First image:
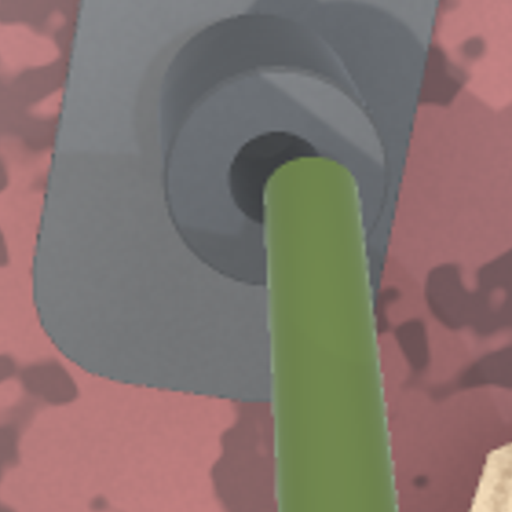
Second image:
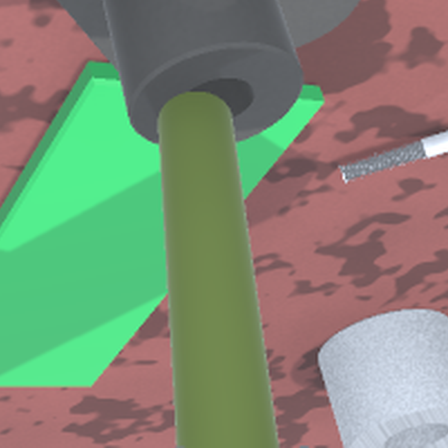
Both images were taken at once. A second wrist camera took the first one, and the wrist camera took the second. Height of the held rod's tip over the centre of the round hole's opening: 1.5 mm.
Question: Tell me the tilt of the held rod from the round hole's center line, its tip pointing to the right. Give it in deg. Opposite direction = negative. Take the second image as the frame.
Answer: 5
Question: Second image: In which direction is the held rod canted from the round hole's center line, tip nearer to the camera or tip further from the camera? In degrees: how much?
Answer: further, 20°
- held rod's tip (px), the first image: (311, 194)
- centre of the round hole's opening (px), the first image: (277, 179)
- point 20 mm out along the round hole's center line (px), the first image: (305, 269)
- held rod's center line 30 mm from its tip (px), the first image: (336, 496)
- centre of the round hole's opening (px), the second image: (217, 101)
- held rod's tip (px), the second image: (195, 121)
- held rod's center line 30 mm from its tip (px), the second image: (218, 353)
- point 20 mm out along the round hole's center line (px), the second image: (267, 280)
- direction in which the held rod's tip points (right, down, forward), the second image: [0.00, -0.47, 0.88]
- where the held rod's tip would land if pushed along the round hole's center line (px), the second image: (191, 109)
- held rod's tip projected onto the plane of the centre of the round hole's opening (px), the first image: (308, 189)
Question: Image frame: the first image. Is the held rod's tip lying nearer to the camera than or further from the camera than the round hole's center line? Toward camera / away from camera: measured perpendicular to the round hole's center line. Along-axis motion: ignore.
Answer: further
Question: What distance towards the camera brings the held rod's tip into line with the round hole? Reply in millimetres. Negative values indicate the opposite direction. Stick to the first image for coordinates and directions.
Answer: 1.7
